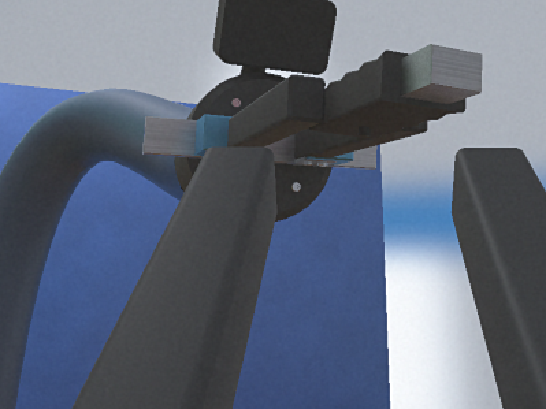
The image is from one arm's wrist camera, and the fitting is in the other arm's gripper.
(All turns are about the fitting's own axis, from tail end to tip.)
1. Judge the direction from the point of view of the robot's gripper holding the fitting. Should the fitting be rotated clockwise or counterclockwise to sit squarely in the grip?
Clockwise

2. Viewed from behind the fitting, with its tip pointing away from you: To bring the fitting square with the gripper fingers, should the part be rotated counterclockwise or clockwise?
Clockwise
